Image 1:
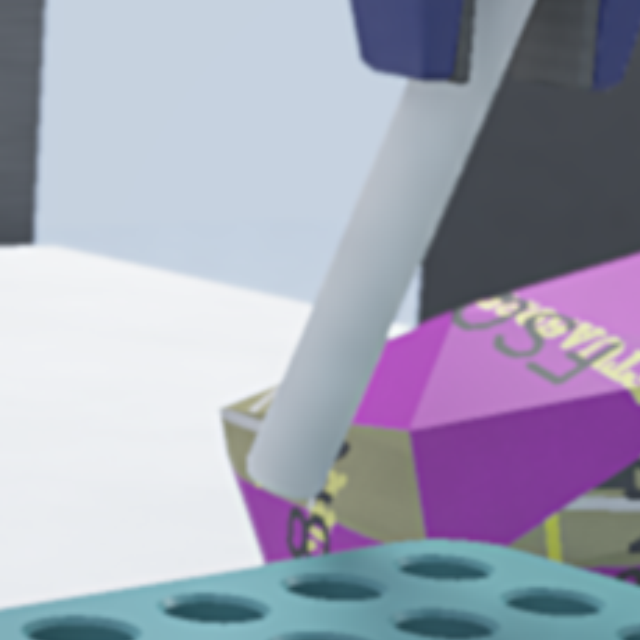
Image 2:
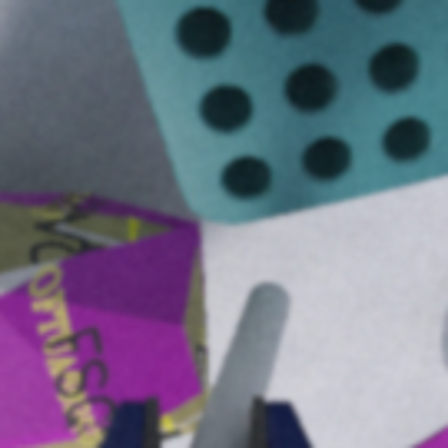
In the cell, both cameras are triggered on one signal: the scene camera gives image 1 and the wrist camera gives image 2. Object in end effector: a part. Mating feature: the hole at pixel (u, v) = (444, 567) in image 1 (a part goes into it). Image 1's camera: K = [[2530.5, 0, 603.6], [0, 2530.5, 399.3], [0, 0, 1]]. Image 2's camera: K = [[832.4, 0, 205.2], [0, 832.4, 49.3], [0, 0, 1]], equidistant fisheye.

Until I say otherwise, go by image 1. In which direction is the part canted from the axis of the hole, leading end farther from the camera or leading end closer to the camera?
farther
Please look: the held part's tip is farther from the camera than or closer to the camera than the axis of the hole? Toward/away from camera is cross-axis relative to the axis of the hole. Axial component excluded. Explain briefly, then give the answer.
Image 1: leading end at x=281, y=481, hole at x=444, y=567
Image 2: leading end at x=270, y=299, hole at x=247, y=178
Let g be the gap along the axis, d the offset away from image 1's camera, and s the offset to the right in image 1
s ≈ -17.5 mm
In image 1 it looks 7.9 mm out along the axis: 0.97 g + 0.25 d + 0.01 s = 7.9
In image 2 it looks 2.6 mm across the axis (right is positive): -0.56 d - 0.83 s = 2.6
Solving: g = 2.8 mm, d = 21.3 mm
Final answer: farther
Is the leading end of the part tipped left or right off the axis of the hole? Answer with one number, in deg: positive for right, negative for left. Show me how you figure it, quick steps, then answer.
Leading end at x=281, y=481
50 mm back along its center line: x=461, y=61
If it were straight, that would be at x=312, y=15
The difference has a component of 152.3 px right
At about 9.7 px/mm, that's 152.3 / 9.7 = 15.7 mm
Its back end leans asin(15.7 / 50) = 18° that way, so its leading end points left
Final answer: -18
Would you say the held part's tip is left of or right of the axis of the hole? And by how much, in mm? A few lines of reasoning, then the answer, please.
Leading end at x=281, y=481, hole at x=444, y=567
Gap along the axis ≈ 3.0 mm
Pushed straight in, it lands at x=279, y=508
Its miss has a component of 167.8 px left
Scale that way ≈ 9.61 px/mm
Offset = 167.8 / 9.61 = 17.5 mm
Final answer: left, 17.5 mm
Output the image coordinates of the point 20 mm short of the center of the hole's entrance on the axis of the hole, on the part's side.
x=459, y=372
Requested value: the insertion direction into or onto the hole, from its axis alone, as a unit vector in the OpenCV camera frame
[-0.09, 0.98, 0.18]
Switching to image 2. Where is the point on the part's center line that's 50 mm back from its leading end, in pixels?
x=222, y=442
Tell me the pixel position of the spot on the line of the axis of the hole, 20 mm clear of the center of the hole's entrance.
x=252, y=247
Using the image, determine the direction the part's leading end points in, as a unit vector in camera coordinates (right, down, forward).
[0.20, -0.14, 0.97]
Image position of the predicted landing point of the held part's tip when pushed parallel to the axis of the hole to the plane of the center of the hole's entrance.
x=269, y=289
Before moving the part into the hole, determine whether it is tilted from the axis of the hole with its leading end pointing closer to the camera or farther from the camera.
farther
